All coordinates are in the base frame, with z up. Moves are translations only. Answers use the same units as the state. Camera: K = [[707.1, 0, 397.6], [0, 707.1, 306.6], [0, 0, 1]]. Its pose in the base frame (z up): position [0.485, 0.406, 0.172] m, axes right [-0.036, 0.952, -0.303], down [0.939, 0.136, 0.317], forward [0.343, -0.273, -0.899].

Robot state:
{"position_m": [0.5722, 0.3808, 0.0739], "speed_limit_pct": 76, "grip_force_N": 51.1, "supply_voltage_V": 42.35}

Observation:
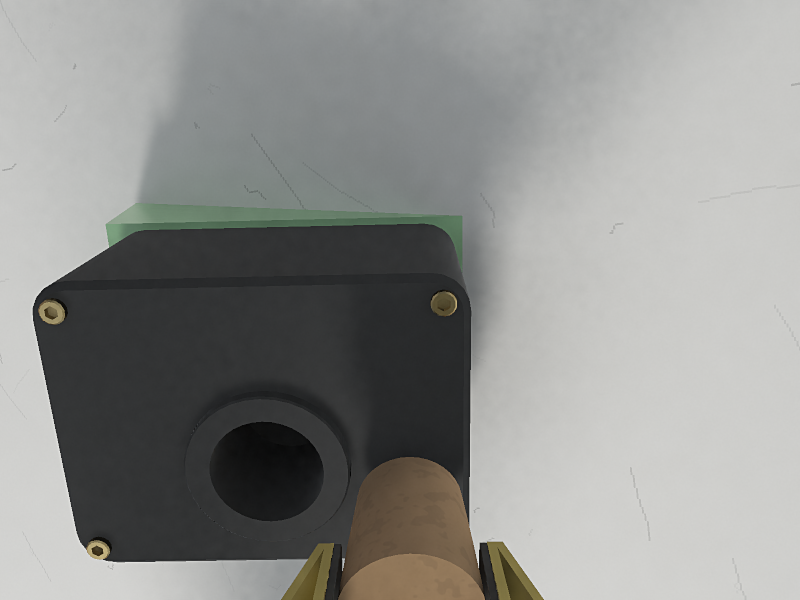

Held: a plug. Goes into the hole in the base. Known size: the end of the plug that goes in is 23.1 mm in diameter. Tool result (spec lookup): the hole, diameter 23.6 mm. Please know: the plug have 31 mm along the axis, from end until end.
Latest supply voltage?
42.35 V
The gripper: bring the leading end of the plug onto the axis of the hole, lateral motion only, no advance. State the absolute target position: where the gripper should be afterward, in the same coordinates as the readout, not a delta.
[0.5690, 0.3525, 0.0826]
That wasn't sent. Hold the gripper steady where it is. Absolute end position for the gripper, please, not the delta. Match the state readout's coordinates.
[0.5722, 0.3808, 0.0739]
